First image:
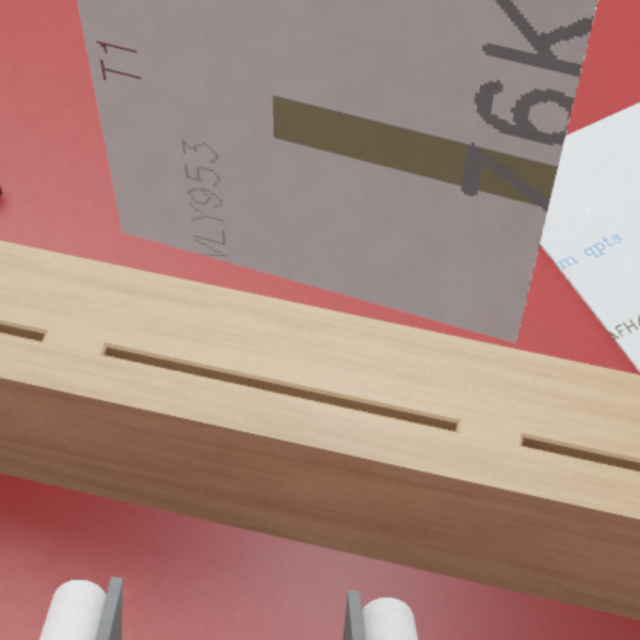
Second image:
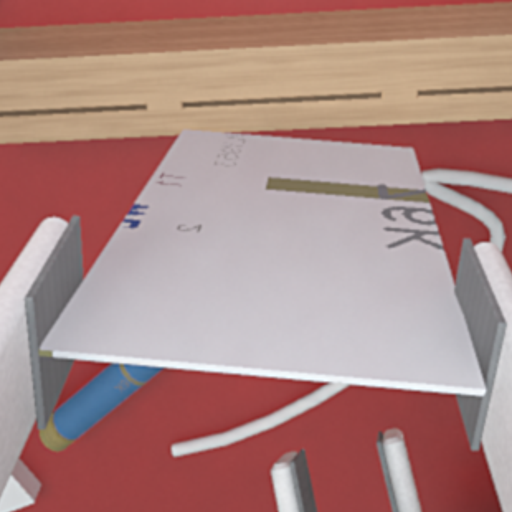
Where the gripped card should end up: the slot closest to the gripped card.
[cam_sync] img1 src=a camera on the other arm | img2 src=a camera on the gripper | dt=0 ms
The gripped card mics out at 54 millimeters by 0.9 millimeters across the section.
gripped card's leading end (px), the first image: x=313, y=284
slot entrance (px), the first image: x=278, y=387
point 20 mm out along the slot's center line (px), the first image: x=279, y=316
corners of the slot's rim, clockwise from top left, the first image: x=111, y=346, x=452, y=420, x=450, y=429, x=108, y=354
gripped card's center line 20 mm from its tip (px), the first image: x=313, y=176
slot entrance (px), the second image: x=281, y=100
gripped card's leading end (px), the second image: x=297, y=140
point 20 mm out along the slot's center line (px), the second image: x=280, y=128
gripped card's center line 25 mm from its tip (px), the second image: x=291, y=180
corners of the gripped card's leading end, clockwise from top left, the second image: x=189, y=129, x=407, y=147, x=406, y=151, x=189, y=133
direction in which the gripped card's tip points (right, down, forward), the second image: [0.05, -0.32, 0.95]
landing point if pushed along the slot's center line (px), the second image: x=297, y=98
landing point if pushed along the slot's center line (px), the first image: x=307, y=391
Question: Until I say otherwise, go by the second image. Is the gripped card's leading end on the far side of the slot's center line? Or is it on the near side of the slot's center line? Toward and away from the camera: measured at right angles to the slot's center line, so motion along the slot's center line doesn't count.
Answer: near side
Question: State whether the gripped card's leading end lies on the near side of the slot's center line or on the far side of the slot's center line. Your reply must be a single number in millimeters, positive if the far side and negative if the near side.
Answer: -0.7
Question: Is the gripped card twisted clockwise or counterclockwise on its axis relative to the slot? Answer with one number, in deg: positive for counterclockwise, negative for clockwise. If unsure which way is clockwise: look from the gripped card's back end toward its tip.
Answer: -7
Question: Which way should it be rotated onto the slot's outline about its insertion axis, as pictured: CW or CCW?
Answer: CCW
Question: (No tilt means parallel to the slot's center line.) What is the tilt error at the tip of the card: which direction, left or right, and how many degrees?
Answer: Right, 3°
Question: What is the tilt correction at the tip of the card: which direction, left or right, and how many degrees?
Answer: Left, 3°
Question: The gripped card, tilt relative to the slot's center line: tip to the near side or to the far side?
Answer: far side
